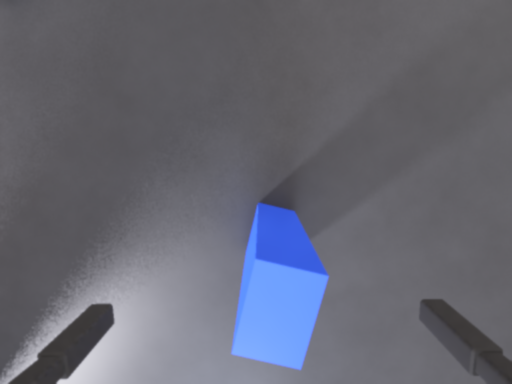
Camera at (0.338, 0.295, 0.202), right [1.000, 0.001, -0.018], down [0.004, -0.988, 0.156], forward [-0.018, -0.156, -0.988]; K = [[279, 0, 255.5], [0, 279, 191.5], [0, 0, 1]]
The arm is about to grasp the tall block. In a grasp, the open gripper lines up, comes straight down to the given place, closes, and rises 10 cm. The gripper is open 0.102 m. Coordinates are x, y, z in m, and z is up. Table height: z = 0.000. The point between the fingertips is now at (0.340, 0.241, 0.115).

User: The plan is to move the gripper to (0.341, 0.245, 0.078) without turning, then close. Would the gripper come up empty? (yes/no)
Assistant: no
